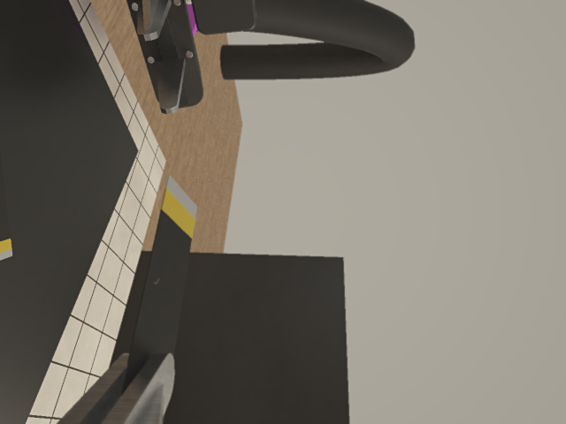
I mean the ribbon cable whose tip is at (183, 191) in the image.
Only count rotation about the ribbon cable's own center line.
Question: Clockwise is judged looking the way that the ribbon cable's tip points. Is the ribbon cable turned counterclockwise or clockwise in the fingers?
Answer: counterclockwise

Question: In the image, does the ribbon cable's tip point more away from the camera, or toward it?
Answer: away

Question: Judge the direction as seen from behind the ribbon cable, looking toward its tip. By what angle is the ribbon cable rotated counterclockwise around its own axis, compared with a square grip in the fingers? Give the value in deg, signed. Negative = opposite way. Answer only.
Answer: 16.4

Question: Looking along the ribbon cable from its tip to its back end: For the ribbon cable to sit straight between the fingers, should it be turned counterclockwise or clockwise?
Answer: counterclockwise

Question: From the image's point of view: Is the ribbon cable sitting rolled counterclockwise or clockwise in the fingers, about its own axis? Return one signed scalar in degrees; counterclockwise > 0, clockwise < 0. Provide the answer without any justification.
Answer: 16.4
